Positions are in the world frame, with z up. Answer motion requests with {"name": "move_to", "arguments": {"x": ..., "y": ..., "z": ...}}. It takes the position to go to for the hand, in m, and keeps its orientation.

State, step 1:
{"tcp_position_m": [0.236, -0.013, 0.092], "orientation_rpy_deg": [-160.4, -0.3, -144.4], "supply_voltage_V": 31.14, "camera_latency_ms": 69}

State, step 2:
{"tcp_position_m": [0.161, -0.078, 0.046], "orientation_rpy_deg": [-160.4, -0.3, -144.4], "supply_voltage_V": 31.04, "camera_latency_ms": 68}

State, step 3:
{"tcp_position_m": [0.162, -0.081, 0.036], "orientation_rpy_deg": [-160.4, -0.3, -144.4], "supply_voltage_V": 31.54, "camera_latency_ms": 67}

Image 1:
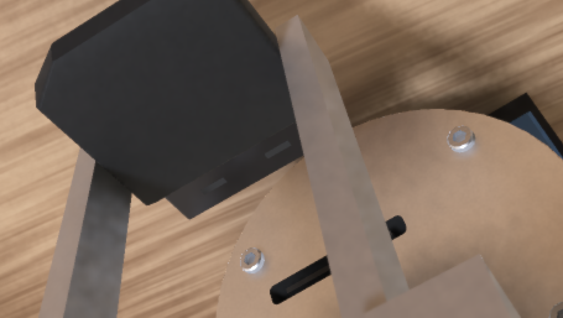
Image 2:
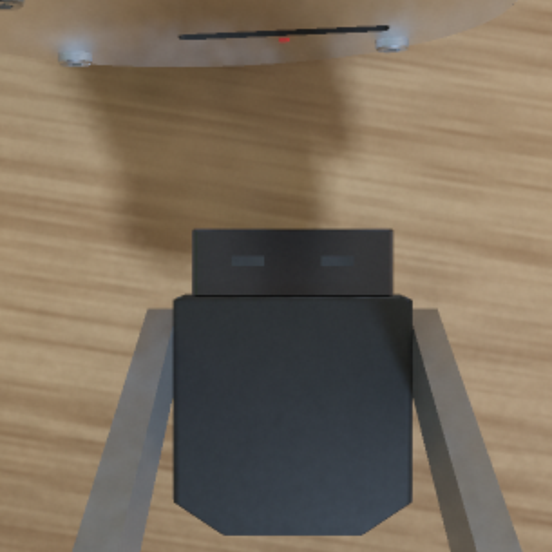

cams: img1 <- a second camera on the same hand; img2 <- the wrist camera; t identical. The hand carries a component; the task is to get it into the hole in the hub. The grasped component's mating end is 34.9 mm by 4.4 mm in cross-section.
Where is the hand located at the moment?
[0.162, -0.081, 0.036]
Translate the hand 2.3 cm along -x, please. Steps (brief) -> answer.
Now at [0.162, -0.081, 0.036]
Move by [-0.023, 0.000, 0.000]
x: 0.162 - 0.023 = 0.139
y: -0.081 + 0.000 = -0.081
z: 0.036 + 0.000 = 0.036
So: {"name": "move_to", "arguments": {"x": 0.139, "y": -0.081, "z": 0.036}}
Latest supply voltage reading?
31.54 V
